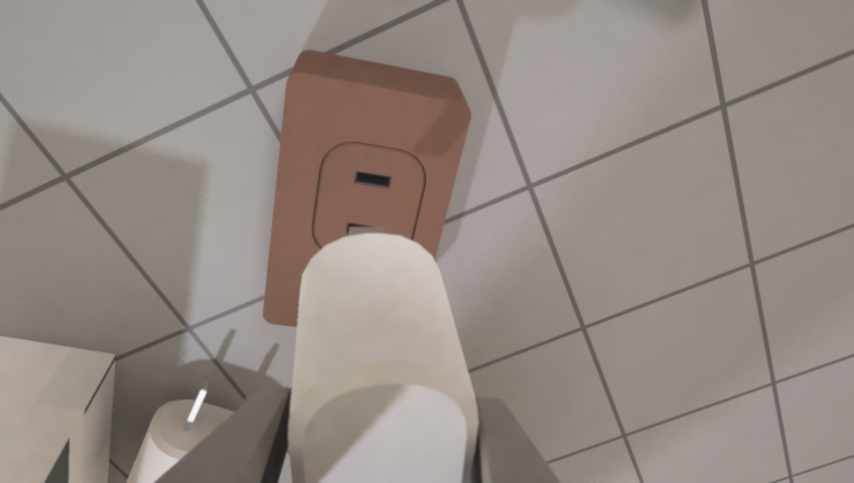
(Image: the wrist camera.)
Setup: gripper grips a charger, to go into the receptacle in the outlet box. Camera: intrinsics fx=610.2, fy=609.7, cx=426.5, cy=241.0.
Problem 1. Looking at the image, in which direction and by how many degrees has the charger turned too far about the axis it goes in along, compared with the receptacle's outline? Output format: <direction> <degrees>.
counterclockwise 9
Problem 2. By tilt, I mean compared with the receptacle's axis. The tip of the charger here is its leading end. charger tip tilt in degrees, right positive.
-3
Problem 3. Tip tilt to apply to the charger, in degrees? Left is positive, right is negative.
-3°
